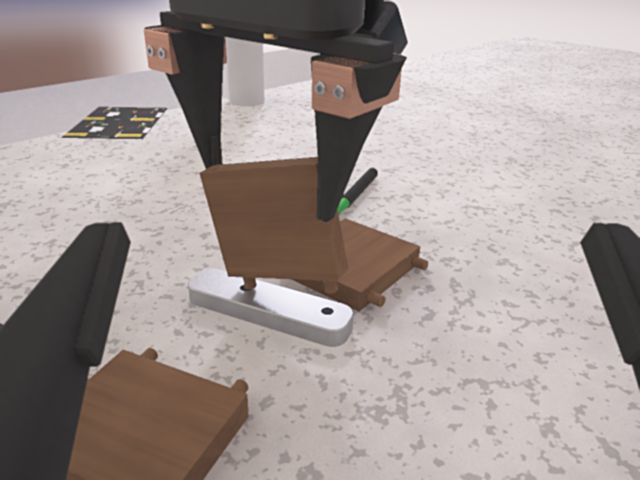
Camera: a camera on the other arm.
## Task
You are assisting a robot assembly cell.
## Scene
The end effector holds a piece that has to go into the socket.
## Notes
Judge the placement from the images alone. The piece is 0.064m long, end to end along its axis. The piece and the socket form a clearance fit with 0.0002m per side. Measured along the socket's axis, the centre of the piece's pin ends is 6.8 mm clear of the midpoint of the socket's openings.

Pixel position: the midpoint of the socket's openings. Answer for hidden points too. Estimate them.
(285, 299)
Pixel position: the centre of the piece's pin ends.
(290, 289)
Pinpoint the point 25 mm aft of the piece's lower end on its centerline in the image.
(279, 243)
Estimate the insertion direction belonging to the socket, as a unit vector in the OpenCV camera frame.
[-0.02, 0.87, 0.49]
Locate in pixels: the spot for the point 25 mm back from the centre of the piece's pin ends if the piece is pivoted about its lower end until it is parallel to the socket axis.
(289, 245)
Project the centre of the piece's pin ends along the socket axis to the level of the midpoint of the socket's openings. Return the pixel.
(290, 300)
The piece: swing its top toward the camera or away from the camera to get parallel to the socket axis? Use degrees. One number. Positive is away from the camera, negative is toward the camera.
-9
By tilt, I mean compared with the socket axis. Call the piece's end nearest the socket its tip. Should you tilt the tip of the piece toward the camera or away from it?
away
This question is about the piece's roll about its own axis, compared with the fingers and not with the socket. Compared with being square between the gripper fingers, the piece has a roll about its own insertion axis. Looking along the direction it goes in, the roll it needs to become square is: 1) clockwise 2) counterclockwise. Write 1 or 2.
1
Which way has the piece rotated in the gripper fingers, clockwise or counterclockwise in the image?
Counterclockwise
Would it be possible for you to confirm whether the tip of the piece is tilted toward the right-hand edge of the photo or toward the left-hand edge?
It is tilted toward the right-hand edge.
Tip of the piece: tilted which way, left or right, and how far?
12° to the right
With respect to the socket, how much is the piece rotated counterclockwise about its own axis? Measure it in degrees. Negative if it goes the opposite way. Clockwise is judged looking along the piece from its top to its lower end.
0
